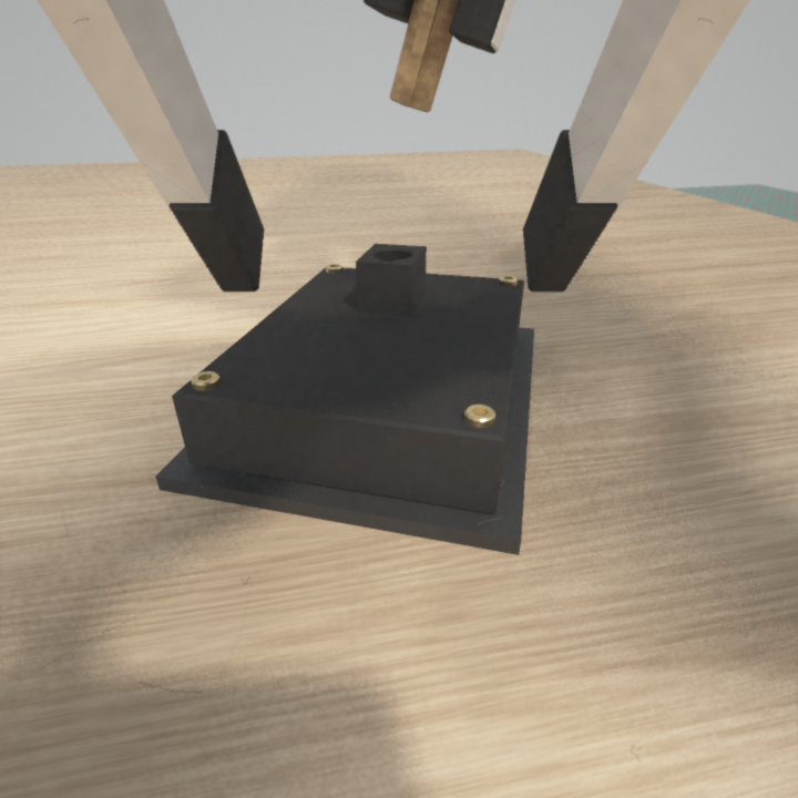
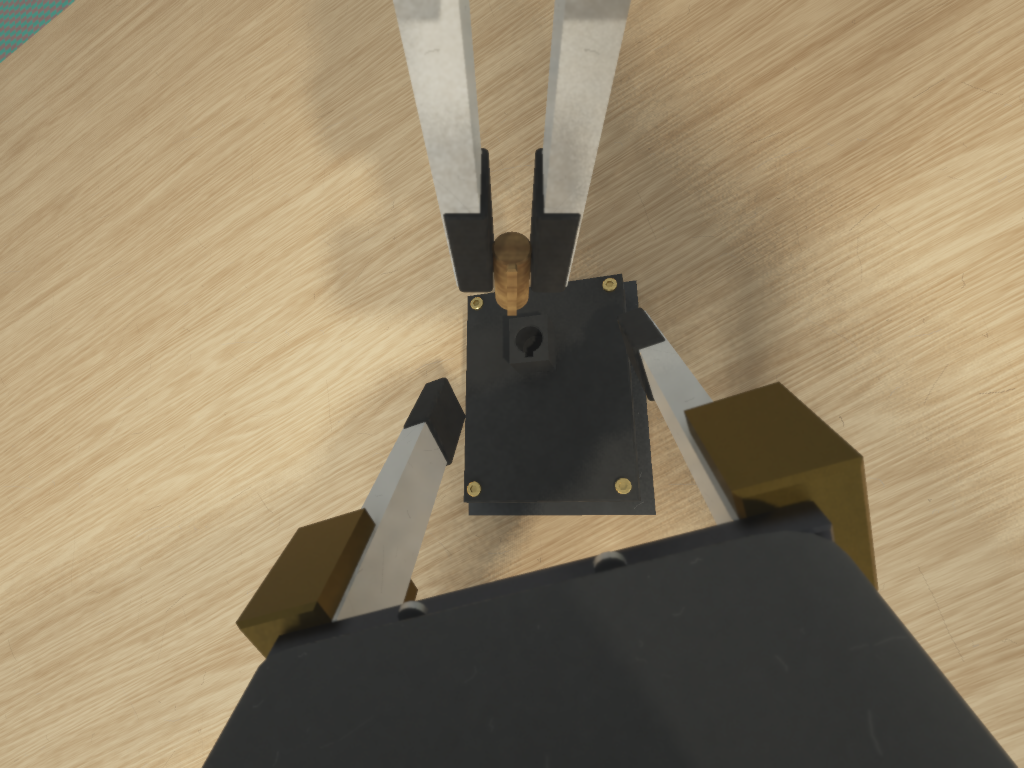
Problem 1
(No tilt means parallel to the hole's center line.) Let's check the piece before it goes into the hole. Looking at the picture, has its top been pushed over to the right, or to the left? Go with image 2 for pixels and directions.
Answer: Right

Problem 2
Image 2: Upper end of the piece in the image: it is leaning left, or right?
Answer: right

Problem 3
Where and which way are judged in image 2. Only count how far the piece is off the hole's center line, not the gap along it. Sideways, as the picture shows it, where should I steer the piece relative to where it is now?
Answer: Further left

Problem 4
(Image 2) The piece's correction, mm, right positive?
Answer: -4.7 mm

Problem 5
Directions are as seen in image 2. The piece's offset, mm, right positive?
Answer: 4.7 mm

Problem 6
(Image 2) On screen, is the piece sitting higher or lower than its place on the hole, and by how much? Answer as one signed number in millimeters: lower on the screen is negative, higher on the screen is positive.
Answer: +1.0 mm

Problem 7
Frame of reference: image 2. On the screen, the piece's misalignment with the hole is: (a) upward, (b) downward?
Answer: (a) upward

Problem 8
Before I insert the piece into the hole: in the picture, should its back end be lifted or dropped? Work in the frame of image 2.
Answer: Dropped

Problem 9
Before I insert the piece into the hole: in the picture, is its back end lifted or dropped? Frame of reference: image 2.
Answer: Lifted
